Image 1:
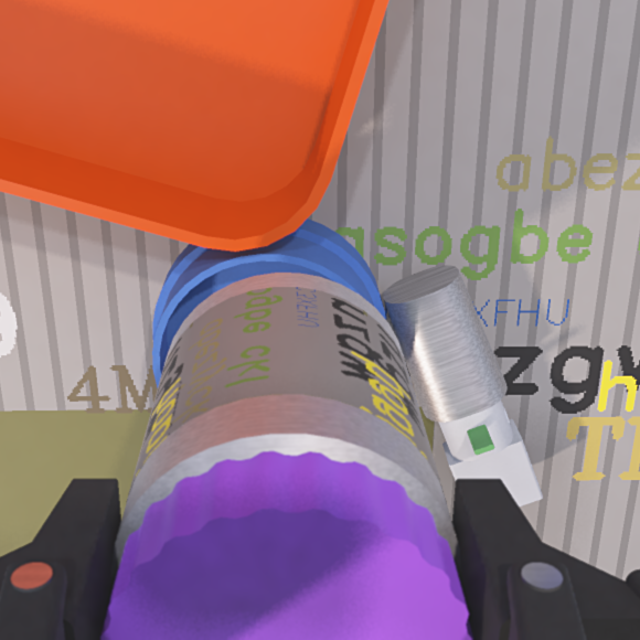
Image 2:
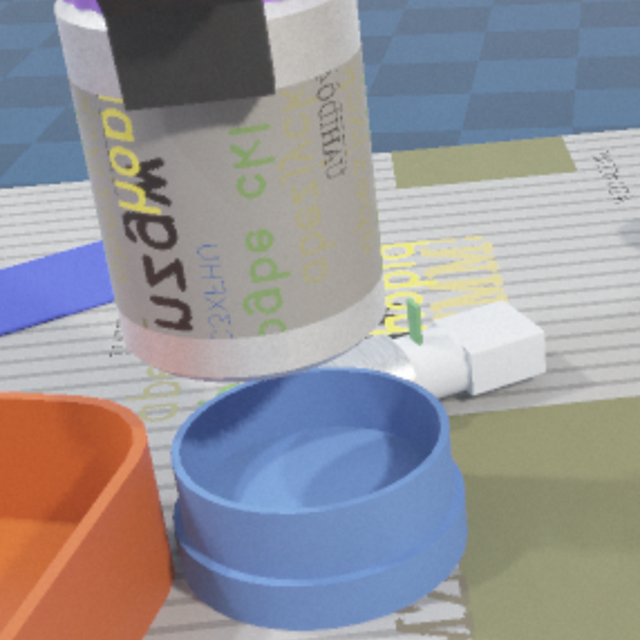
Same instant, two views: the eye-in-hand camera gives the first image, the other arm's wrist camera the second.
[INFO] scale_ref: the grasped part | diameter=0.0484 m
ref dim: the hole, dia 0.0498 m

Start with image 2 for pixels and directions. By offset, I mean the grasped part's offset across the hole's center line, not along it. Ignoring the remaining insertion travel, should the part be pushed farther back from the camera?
No.
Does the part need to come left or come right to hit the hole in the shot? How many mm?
Right, 7 mm
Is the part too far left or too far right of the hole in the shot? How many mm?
Left, 7 mm
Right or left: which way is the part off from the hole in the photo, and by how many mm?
Left, 7 mm
